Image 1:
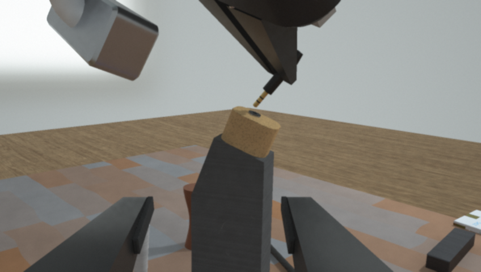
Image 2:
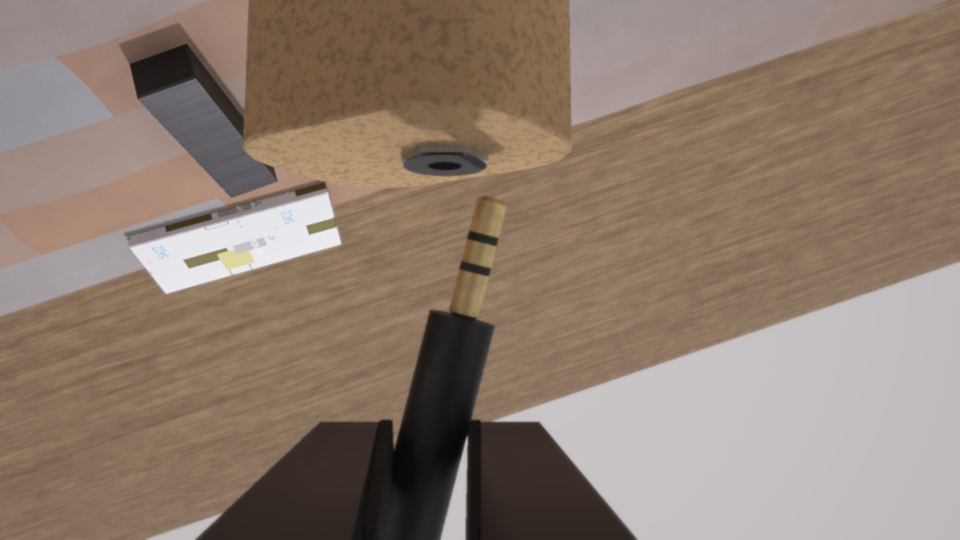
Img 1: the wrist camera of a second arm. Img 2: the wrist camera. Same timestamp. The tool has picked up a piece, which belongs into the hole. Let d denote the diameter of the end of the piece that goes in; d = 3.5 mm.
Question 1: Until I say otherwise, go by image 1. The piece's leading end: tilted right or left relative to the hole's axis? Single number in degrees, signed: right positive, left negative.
-17.2

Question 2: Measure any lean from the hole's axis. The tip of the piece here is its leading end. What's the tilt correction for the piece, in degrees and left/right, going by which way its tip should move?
17.2° right

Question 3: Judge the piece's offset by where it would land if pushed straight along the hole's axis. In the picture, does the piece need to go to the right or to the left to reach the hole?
It needs to go to the right.

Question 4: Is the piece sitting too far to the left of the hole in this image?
Yes

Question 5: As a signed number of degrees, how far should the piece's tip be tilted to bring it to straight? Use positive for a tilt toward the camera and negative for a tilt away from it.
+2.8°

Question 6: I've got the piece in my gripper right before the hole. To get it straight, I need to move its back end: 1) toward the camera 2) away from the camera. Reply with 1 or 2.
2

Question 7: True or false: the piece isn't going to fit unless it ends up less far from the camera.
True

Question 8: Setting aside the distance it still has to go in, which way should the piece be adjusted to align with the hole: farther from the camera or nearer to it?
Nearer

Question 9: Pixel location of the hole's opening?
x=254, y=113

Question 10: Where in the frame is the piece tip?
x=254, y=106

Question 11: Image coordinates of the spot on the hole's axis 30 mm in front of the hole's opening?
x=271, y=72

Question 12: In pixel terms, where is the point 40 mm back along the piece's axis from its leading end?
x=291, y=62

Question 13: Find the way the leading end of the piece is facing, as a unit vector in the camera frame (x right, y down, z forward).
[-0.61, 0.72, 0.33]

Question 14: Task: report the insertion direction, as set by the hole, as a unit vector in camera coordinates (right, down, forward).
[-0.36, 0.88, 0.29]

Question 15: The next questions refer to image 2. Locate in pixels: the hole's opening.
x=444, y=165

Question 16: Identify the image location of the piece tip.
x=493, y=198

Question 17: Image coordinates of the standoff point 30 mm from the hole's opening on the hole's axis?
x=443, y=440

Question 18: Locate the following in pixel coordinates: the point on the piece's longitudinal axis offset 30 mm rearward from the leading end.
x=427, y=454

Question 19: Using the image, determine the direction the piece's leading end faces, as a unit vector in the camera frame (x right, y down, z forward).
[0.25, -0.97, -0.02]

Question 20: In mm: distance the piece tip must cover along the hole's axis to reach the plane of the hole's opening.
3.1 mm

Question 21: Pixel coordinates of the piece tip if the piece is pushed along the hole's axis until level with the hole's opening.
x=492, y=171

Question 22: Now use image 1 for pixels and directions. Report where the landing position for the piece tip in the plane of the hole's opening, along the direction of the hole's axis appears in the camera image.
x=252, y=110
